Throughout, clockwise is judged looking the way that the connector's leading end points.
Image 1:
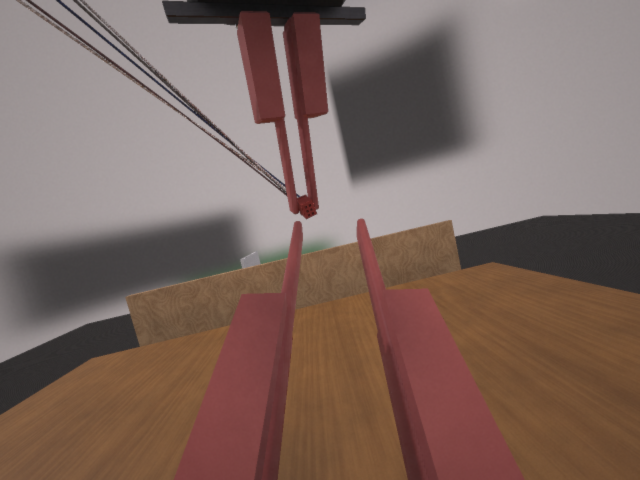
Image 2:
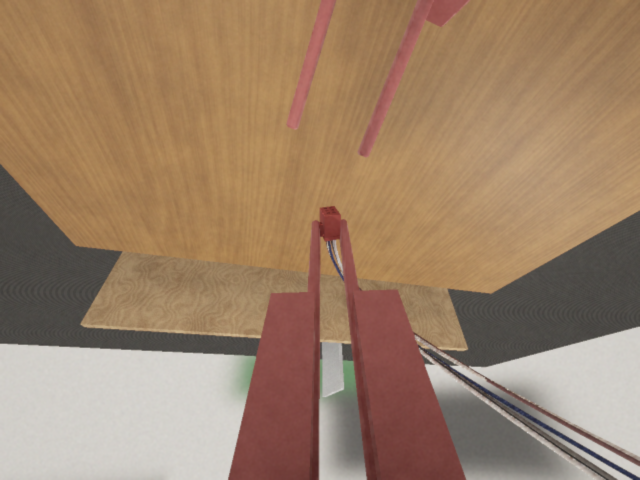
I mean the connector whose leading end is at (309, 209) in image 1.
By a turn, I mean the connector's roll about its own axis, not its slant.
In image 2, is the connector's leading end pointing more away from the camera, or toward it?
toward
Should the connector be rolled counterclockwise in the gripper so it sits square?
yes
